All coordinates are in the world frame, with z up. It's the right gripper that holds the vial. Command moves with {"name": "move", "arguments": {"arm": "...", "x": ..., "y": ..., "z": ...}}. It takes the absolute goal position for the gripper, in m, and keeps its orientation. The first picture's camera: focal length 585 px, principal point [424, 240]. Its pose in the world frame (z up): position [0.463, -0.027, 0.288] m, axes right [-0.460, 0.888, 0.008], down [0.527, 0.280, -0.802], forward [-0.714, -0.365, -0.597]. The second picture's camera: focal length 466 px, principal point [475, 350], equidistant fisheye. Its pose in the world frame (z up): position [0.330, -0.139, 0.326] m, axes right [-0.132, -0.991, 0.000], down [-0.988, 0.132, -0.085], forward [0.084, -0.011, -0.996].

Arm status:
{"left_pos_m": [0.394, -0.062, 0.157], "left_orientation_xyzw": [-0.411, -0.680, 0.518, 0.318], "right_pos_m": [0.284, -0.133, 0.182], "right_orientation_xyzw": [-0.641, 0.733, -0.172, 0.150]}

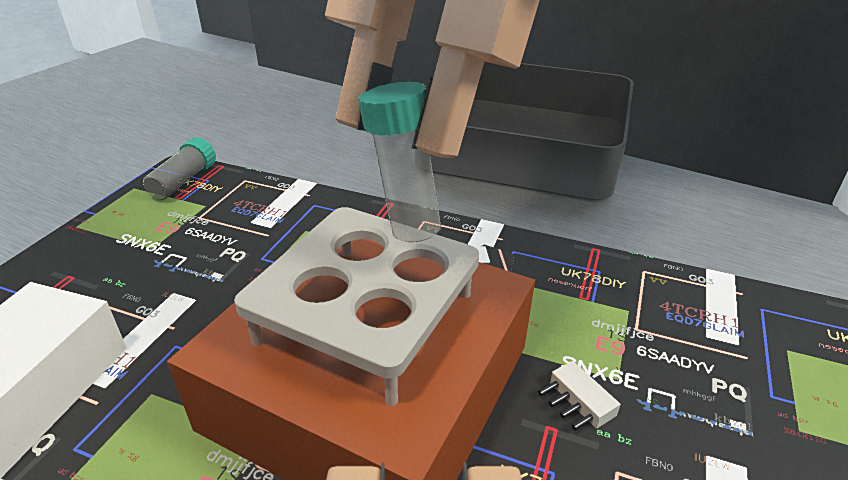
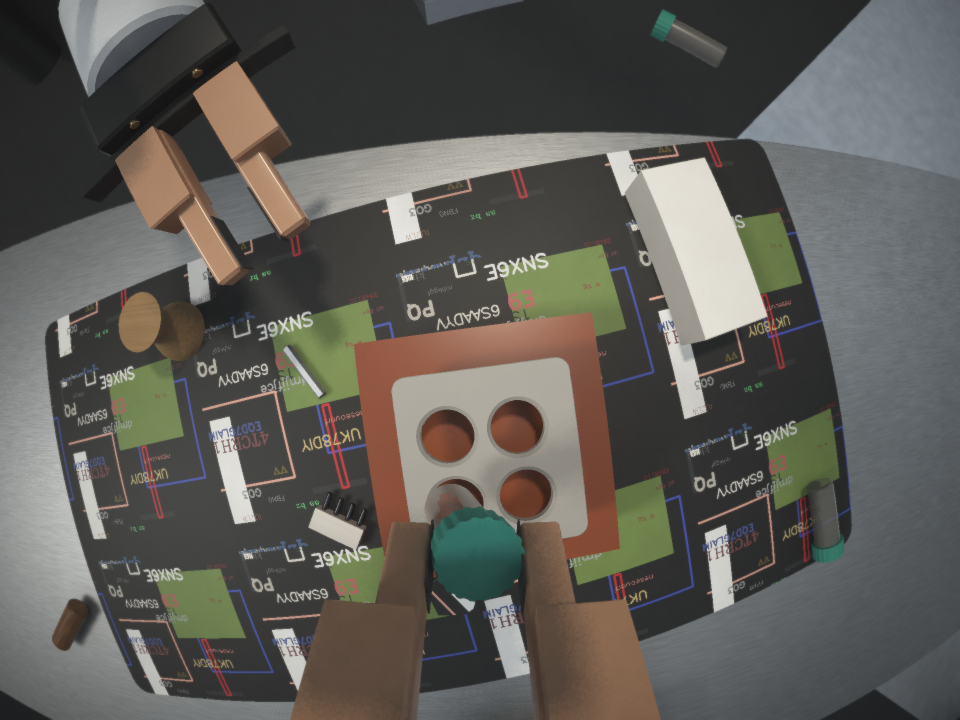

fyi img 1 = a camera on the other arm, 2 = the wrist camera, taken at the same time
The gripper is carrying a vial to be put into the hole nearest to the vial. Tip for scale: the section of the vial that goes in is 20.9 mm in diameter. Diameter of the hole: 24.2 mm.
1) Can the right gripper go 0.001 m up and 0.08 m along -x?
{"name": "move", "arguments": {"arm": "right", "x": 0.204, "y": -0.133, "z": 0.183}}
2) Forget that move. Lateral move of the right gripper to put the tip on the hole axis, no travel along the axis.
{"name": "move", "arguments": {"arm": "right", "x": 0.280, "y": -0.134, "z": 0.182}}
